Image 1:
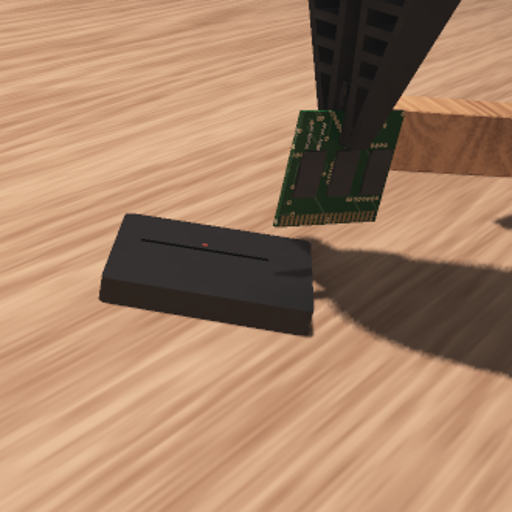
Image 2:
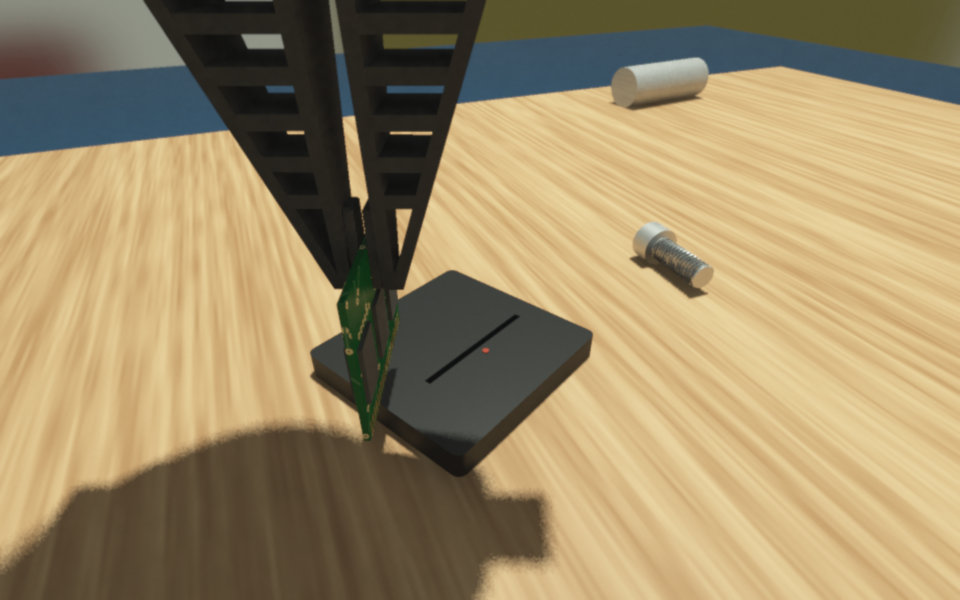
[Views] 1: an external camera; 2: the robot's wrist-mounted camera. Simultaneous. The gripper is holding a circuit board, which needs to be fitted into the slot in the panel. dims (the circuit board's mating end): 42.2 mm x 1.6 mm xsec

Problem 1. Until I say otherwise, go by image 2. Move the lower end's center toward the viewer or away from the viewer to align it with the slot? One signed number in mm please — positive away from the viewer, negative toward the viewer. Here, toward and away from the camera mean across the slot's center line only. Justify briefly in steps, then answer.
Image 2: lower end at [384, 373], slot at [476, 346]
Image 1: lower end at [325, 223], slot at [204, 249]
Let g be the gap along the axis, d the offset away from image 2's camera, and s the offset to the right in image 2
s ≈ -25.7 mm
In image 2 it looks -6.5 mm out along the axis: 0.78 g + 0.63 d + 0.06 s = -6.5
In image 1 it looks 14.4 mm out along the axis: 0.94 g - 0.26 d + 0.24 s = 14.4
Solving: g = 14.7 mm, d = -26.0 mm
=> 26.0
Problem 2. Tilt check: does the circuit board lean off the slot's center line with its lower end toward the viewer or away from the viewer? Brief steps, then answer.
If it were straight, the circuit board would be seen about 49° from end-on
It's seen about 47° from end-on
Its upper end leans 49 - 47 = 2° toward the viewer, so its lower end points away from the viewer
=> away
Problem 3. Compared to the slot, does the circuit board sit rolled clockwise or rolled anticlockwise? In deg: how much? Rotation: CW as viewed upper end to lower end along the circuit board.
39° anticlockwise
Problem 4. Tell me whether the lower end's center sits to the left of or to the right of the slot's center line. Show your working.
Lower end at [384, 373], slot at [476, 346]
Gap along the axis ≈ 14.9 mm
Pushed straight in, it lands at [390, 415]
Its miss has a component of 90.0 px to the left
Scale that way ≈ 3.5 px/mm
Offset = 90.0 / 3.5 = 25.7 mm
=> left
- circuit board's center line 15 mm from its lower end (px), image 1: [336, 179]
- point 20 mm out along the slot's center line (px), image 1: [214, 192]
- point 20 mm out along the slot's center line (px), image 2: [475, 292]
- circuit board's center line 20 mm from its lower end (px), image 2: [374, 309]
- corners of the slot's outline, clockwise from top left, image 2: [424, 380], [515, 314], [520, 316], [429, 384]
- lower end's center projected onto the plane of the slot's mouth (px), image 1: [315, 266]
